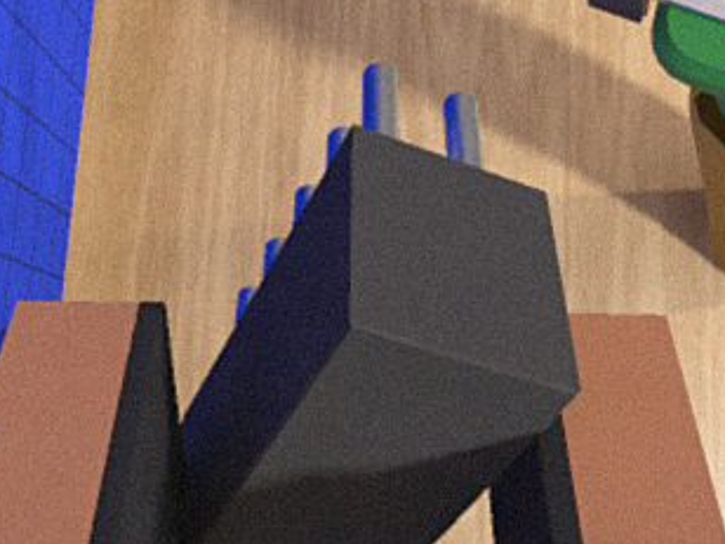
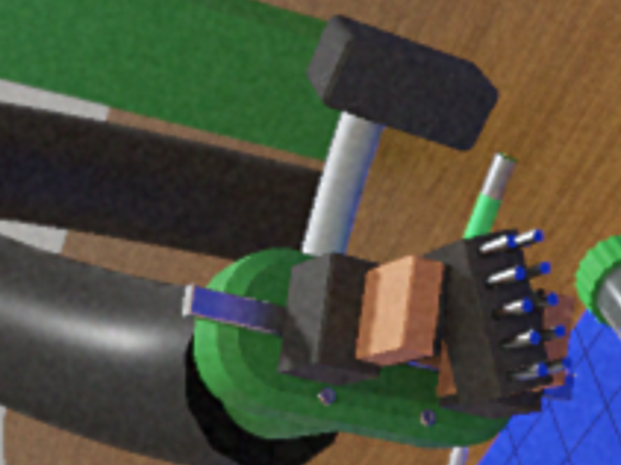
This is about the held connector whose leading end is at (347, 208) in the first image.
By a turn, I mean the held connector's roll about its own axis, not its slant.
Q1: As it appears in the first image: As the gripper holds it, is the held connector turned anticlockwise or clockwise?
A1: Clockwise
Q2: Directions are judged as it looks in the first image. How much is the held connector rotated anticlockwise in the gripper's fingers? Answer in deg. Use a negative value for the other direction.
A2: -23
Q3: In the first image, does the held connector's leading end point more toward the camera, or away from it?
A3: Away
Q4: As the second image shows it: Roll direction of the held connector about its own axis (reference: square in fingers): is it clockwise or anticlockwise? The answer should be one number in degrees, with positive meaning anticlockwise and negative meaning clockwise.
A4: +23
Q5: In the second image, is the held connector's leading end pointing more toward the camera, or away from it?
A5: Toward
